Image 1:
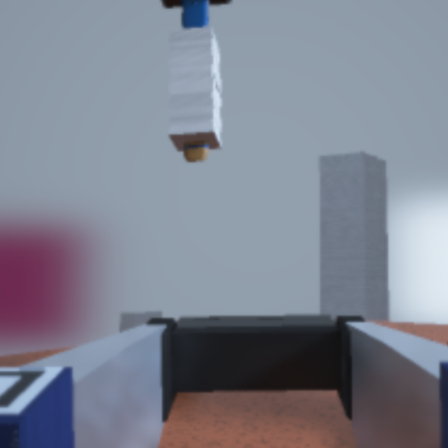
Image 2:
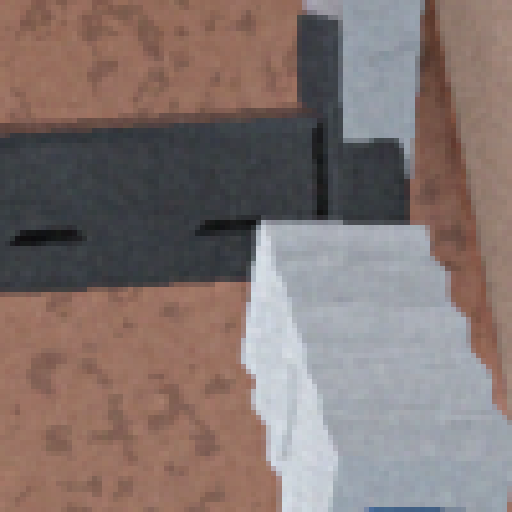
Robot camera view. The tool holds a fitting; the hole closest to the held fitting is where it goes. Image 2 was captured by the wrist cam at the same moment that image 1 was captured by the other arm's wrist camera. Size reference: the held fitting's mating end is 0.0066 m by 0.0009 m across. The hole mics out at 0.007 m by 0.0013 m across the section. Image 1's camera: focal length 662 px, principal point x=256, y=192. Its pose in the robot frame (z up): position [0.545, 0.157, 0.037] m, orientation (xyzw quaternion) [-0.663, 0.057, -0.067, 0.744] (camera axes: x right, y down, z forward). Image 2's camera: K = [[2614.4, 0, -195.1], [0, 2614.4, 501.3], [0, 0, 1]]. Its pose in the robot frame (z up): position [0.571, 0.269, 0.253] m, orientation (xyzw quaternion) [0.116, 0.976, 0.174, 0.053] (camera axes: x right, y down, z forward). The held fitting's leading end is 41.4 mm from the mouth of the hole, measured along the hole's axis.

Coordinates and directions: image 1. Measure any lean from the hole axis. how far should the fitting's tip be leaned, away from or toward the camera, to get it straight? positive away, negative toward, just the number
+21°

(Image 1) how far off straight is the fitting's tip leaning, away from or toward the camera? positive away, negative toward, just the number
-21°

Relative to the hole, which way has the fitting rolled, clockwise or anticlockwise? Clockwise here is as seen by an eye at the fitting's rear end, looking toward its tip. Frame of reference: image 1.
Clockwise

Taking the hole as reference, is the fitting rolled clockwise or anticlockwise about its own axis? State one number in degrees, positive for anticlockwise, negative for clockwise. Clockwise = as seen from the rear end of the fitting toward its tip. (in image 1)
-6

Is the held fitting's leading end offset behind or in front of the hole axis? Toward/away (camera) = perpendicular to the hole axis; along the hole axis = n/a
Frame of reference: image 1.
In front

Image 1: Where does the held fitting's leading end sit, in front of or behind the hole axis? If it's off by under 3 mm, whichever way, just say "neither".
neither

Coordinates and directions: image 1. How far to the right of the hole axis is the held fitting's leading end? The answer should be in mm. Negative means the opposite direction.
-2.3

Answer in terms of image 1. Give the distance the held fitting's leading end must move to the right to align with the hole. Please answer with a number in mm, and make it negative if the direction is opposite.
2.3
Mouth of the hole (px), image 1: x=207, y=319
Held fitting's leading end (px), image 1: x=195, y=161
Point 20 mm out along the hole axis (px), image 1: x=206, y=243
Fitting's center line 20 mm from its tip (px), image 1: x=195, y=91
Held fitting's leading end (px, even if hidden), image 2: x=321, y=259
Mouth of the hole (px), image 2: x=233, y=226
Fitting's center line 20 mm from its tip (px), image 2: x=368, y=397
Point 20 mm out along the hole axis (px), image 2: x=259, y=251
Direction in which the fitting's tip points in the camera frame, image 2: [0.01, -0.54, 0.84]
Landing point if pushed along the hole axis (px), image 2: x=257, y=205
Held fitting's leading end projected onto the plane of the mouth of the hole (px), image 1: x=198, y=321

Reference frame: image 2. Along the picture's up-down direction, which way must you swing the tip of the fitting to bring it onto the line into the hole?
Downward

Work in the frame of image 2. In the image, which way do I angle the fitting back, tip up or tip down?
Tip down
